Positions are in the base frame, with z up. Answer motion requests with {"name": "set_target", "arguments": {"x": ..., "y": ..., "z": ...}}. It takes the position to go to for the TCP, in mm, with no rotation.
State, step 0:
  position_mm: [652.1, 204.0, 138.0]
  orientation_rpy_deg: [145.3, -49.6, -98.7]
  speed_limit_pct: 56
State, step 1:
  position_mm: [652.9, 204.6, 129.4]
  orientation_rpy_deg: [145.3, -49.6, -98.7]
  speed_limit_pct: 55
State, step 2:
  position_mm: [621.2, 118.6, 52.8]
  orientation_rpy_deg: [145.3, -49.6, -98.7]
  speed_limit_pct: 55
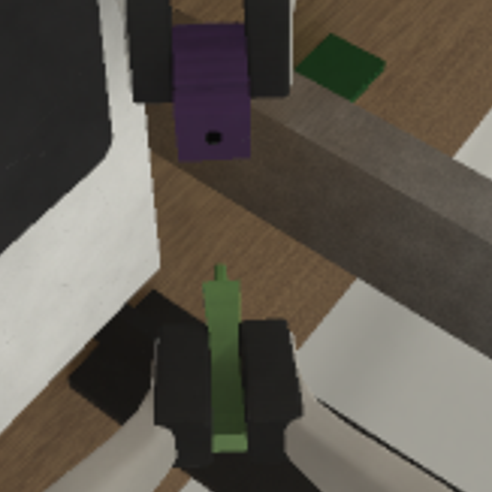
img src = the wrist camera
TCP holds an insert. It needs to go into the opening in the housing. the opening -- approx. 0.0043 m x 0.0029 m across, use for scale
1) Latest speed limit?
55%
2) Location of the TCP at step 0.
[652.1, 204.0, 138.0]
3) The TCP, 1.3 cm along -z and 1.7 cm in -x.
{"name": "set_target", "arguments": {"x": 604.2, "y": 118.6, "z": 39.8}}
